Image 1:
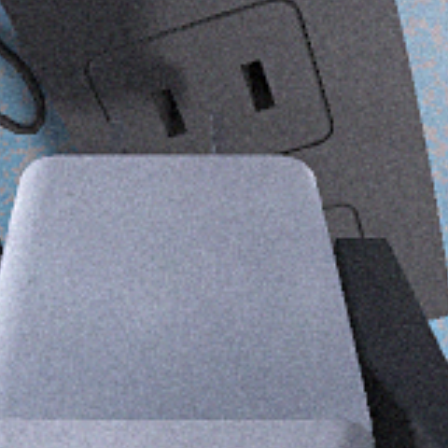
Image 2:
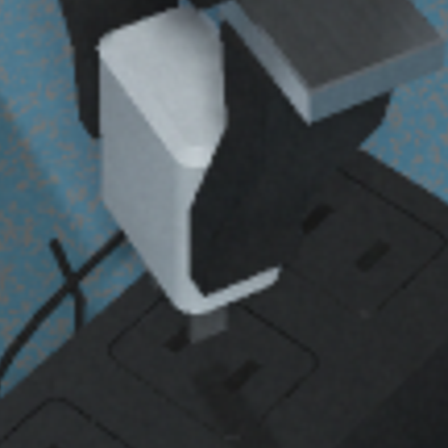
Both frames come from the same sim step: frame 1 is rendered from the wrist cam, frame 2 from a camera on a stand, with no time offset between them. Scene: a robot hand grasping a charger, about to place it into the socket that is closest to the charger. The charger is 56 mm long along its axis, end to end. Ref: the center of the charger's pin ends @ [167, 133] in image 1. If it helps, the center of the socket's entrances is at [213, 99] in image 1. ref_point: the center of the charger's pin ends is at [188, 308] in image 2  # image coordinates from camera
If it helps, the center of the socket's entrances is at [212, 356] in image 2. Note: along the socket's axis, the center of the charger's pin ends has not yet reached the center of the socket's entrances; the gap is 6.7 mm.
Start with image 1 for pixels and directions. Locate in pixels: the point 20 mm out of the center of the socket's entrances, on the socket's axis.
[221, 184]

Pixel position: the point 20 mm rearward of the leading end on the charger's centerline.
[167, 228]

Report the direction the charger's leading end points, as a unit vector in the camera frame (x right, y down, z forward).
[0.00, -0.70, 0.72]

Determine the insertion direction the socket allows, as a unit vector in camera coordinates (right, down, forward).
[0.00, -0.70, 0.72]

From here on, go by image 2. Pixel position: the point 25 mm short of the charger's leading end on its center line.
[189, 209]

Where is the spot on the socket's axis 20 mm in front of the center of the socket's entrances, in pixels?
[214, 279]

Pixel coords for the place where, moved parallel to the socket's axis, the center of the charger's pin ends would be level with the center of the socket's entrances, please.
[188, 333]

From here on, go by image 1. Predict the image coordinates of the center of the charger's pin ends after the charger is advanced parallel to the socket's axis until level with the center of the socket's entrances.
[167, 107]

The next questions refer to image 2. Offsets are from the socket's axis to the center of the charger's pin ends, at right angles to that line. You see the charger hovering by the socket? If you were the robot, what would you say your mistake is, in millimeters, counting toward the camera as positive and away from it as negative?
-5 mm

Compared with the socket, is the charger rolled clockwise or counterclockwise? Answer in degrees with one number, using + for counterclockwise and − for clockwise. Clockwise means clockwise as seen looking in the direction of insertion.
-20

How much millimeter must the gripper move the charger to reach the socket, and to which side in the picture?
4 mm to the right

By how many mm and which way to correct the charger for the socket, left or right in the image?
4 mm right
